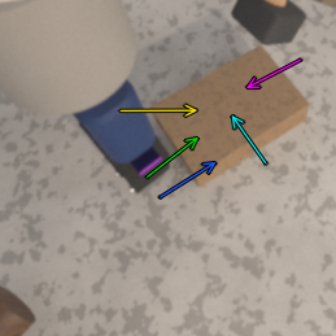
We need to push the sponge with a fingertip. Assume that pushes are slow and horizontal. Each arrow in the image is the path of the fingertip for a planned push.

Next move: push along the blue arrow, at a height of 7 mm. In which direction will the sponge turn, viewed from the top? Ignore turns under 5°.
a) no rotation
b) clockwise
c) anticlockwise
c
